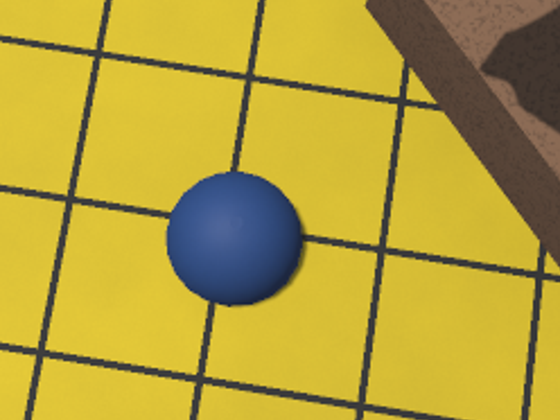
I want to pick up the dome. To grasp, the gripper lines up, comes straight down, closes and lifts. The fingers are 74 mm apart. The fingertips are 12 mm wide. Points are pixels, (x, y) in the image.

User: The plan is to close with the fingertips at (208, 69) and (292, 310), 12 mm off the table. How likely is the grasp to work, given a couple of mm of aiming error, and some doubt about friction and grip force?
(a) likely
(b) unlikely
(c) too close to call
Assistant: c
